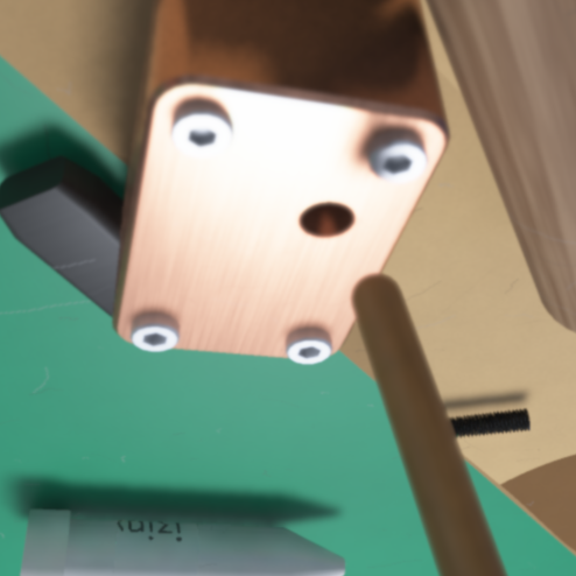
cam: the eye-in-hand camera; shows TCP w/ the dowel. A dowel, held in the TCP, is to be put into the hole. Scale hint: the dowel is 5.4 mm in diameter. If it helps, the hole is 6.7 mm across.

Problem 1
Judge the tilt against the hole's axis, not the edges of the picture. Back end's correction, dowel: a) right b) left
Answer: b
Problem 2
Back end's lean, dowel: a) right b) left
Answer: a
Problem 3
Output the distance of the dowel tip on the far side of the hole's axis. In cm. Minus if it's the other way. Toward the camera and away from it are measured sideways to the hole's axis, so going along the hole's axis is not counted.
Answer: -0.10
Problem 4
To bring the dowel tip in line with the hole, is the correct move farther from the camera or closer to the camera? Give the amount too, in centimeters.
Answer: farther, 0.10 cm
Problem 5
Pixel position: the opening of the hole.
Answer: [327, 220]
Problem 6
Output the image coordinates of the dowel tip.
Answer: [369, 278]
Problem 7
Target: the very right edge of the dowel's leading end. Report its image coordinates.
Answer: [380, 276]
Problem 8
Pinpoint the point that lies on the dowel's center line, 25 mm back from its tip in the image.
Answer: [446, 499]
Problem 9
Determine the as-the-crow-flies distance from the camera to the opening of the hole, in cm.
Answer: 10.3 cm
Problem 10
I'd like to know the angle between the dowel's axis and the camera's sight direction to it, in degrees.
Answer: 55°
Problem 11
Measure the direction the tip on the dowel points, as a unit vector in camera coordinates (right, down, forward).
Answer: [-0.24, -0.74, 0.63]
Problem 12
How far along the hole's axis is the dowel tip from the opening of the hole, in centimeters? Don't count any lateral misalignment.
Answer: 0.95 cm
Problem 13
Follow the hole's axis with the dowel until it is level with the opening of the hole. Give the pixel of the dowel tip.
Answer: [361, 210]
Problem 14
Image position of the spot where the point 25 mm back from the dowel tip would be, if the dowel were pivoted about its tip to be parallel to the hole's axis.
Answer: [397, 508]
